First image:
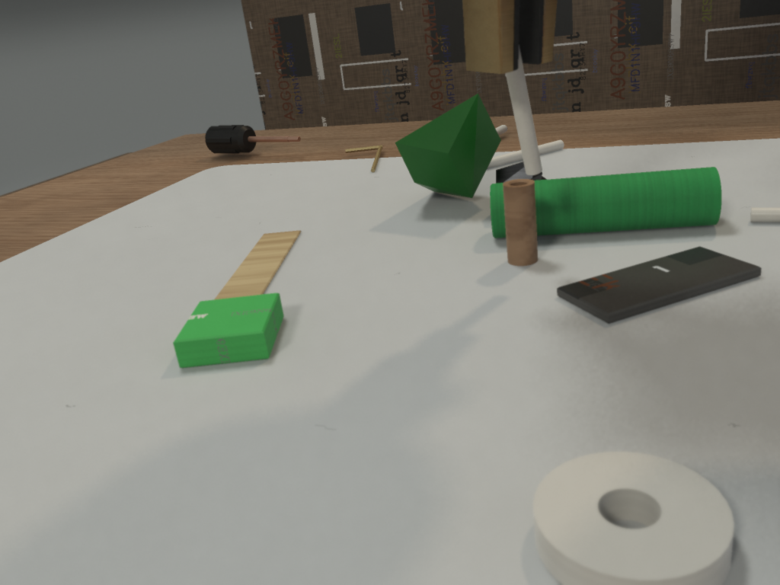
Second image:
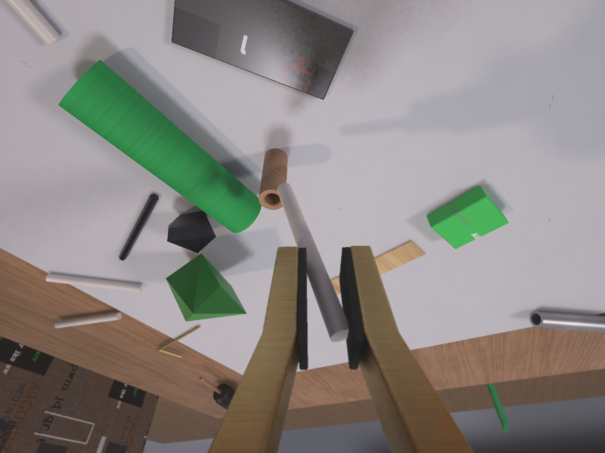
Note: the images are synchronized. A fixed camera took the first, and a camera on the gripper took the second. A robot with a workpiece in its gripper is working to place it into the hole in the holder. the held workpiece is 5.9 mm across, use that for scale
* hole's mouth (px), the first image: [518, 182]
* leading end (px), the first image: [534, 171]
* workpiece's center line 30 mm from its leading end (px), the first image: [518, 91]
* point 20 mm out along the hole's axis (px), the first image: [515, 129]
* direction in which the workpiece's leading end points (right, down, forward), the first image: [0.28, 0.79, 0.55]
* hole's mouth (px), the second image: [272, 200]
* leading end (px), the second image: [284, 189]
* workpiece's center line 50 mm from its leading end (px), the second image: [324, 293]
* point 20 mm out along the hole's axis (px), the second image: [269, 234]
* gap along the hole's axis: 7 mm
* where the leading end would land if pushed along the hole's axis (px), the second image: [285, 177]
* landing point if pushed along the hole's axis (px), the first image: [534, 190]

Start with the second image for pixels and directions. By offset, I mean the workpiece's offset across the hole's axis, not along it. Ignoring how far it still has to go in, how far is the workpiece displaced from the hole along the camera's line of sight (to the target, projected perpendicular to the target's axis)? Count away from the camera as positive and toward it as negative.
-13 mm

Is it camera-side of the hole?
Yes.

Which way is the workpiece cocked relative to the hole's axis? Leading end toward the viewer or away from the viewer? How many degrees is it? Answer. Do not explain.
away, 4°

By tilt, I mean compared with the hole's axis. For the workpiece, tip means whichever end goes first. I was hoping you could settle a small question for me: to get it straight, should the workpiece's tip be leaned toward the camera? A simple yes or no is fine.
Yes

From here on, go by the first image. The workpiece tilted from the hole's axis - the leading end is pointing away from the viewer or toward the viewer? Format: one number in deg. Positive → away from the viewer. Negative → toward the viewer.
13

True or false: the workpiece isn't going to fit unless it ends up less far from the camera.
False
